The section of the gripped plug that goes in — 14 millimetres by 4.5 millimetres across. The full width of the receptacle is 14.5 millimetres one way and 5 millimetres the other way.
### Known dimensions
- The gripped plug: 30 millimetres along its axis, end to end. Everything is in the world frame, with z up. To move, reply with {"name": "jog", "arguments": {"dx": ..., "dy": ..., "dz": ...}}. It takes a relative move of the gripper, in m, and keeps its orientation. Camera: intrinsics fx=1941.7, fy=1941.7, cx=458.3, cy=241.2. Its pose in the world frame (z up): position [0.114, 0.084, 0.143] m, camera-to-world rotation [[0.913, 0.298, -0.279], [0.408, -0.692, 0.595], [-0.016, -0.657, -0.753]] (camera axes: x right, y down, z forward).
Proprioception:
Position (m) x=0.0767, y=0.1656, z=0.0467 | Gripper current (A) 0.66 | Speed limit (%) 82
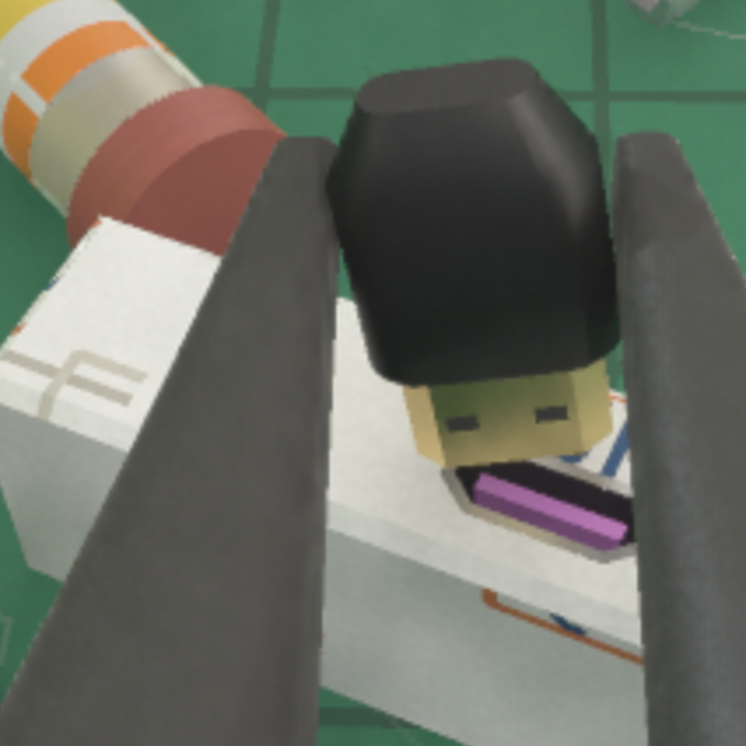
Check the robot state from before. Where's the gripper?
x=0.0767, y=0.1656, z=0.0467
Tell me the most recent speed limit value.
82%
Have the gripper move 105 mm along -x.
{"name": "jog", "arguments": {"dx": -0.1050, "dy": 0.0000, "dz": 0.0000}}
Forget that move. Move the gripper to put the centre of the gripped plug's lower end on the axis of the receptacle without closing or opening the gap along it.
{"name": "jog", "arguments": {"dx": 0.0036, "dy": -0.0019, "dz": 0.0000}}
